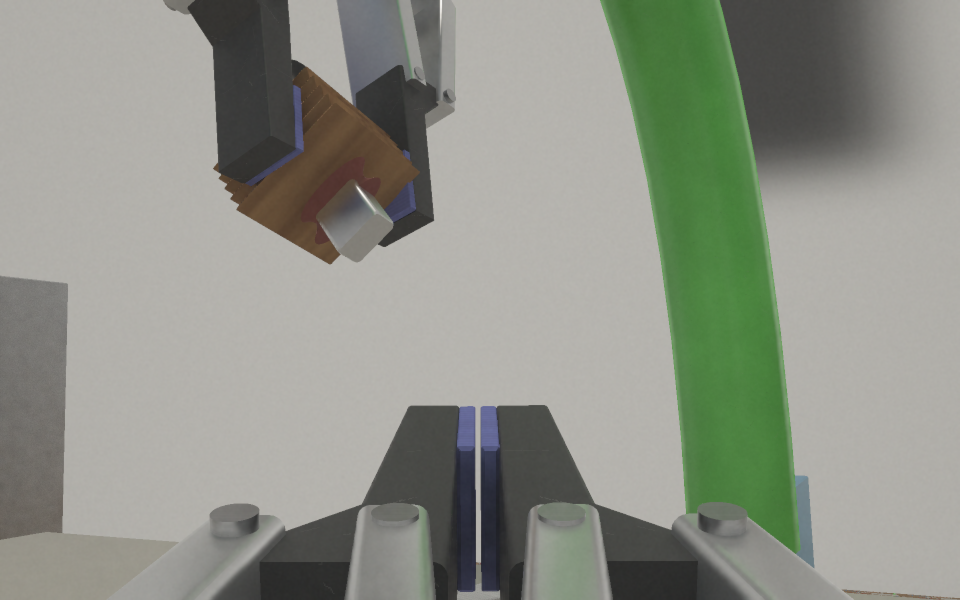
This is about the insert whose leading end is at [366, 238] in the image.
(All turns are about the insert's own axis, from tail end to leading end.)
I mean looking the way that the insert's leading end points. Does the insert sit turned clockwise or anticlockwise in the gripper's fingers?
anticlockwise

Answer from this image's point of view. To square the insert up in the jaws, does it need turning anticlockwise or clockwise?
anticlockwise
